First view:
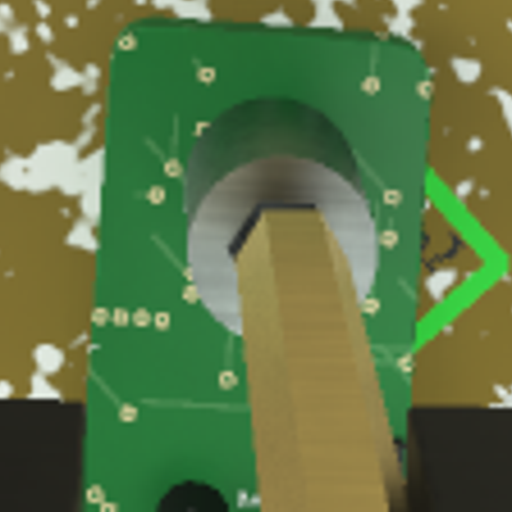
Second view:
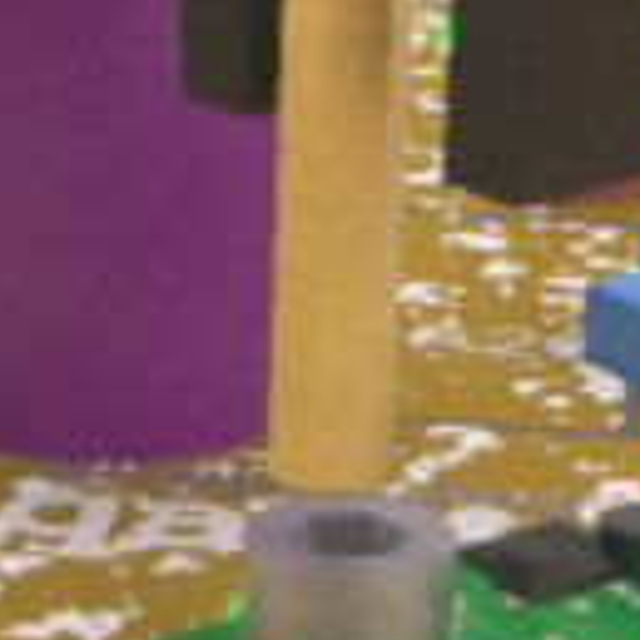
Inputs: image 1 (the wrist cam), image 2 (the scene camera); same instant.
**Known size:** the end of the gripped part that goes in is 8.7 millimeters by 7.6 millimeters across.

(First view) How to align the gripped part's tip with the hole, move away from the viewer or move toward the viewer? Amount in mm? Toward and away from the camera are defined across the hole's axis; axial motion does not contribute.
away, 2.0 mm

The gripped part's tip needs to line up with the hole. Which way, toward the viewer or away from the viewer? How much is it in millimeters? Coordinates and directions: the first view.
away, 2.0 mm

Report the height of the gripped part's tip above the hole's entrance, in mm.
4.7 mm

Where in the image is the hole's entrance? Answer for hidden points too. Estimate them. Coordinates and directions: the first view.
(283, 251)

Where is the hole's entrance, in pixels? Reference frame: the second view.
(350, 534)

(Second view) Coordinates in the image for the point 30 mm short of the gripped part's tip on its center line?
(345, 64)

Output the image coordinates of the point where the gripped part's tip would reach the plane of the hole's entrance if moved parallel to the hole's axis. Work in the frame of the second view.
(327, 539)

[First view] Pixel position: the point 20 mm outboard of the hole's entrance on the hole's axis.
(309, 408)

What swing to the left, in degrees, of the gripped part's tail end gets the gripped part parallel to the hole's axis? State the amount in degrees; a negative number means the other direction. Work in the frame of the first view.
0

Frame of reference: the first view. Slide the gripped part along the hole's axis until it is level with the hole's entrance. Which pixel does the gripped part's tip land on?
(285, 225)

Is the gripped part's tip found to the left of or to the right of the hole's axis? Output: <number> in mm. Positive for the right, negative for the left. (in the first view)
+0.6

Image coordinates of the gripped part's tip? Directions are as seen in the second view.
(329, 478)

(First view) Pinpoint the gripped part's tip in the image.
(291, 256)
